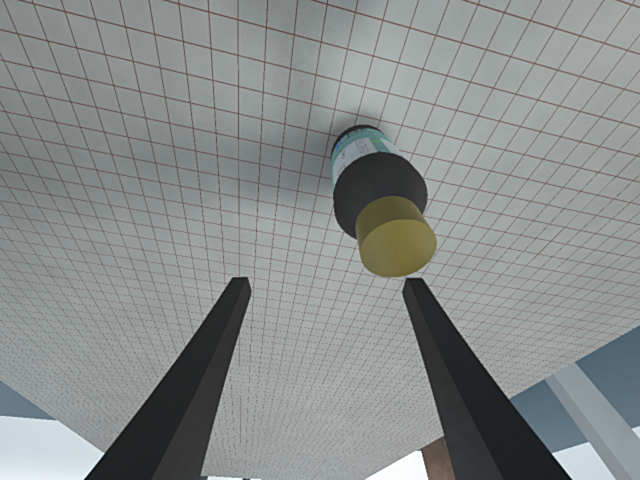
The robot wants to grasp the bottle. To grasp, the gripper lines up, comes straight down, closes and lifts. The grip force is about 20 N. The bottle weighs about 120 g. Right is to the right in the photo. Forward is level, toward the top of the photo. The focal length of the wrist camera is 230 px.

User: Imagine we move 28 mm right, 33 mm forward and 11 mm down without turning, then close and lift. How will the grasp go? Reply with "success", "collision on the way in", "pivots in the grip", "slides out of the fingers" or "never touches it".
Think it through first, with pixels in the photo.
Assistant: Open fingertips: (303, 216) and (475, 215)
Their height above the table: 95 mm
Way in: clear.
The fingers overlap it by 23 mm from their tips.
Width at the pads: 31 mm
Once gripped, the pads press on it about 30° from head-on.
Weight: about 120 g
Center of mass: (370, 181), 2 mm horizontally from the middle of where it's gripped
The pads can hold that.
Answer: success

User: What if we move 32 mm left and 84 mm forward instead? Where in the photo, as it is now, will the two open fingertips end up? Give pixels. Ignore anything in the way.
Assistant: (86, 81) and (352, 76)

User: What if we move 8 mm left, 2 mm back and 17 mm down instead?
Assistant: (243, 264) and (379, 264)

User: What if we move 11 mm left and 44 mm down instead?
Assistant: (251, 234) and (369, 234)

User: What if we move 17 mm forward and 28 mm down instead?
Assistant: (257, 225) and (397, 225)
